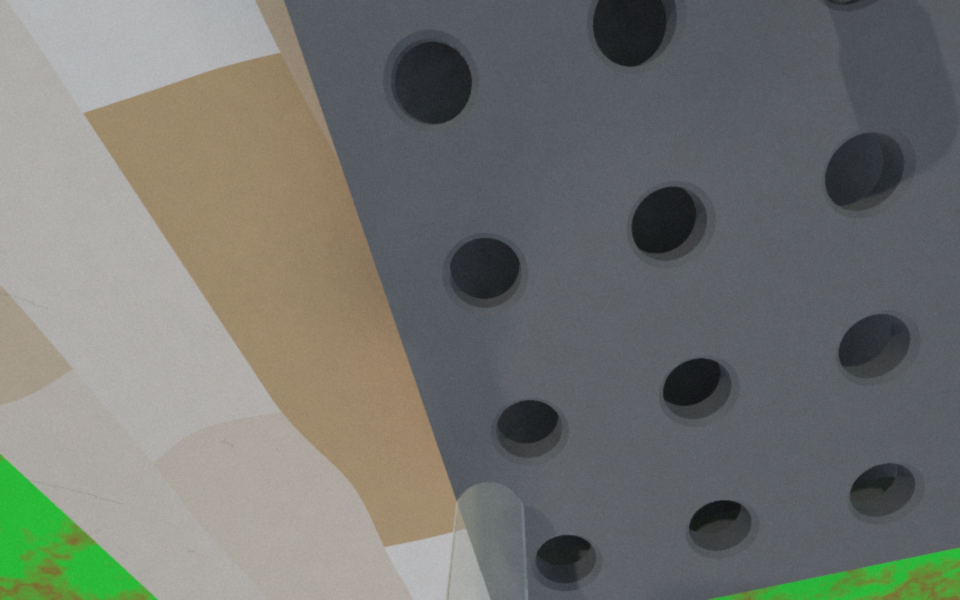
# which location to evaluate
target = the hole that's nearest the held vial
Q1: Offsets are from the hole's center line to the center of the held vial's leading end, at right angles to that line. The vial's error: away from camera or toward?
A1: Away from the camera.
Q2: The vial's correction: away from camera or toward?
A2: Toward the camera.
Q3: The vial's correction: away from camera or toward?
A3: Toward the camera.
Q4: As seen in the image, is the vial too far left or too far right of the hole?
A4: Too far left
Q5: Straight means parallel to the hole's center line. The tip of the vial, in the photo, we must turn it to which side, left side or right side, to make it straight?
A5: left
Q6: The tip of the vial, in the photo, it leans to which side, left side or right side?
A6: right
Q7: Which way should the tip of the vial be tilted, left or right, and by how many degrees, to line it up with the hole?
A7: Left, 3 degrees
